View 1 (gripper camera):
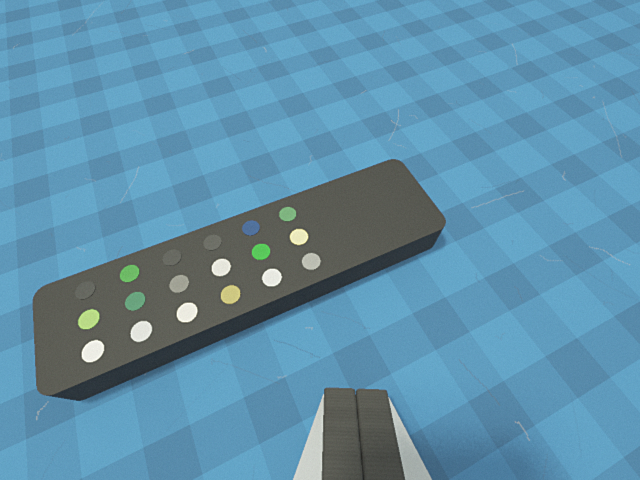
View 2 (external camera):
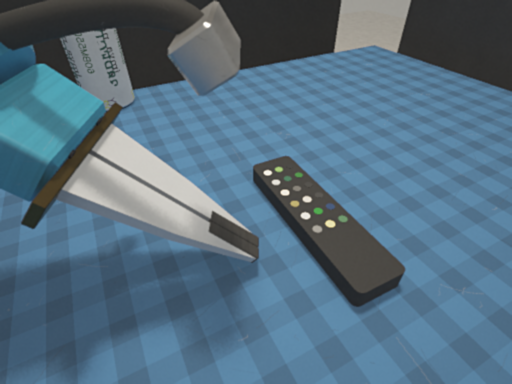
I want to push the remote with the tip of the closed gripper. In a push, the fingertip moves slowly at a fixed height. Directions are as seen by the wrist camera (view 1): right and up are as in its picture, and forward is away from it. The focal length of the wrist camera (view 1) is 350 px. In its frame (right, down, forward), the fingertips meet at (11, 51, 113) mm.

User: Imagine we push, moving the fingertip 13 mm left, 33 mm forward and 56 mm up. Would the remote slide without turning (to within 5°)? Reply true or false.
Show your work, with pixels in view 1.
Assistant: The push goes from (355, 397) to (315, 227).
In view 1, it goes mostly up.
The center of mass is at (254, 265). Projected to the push's height, it's at (253, 260).
The push's line passes right of the center of mass.
Pushing up, right of the center of mass, turns it counterclockwise.
Answer: false

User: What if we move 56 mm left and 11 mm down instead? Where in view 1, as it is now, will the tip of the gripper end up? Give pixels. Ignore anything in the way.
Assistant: (182, 431)
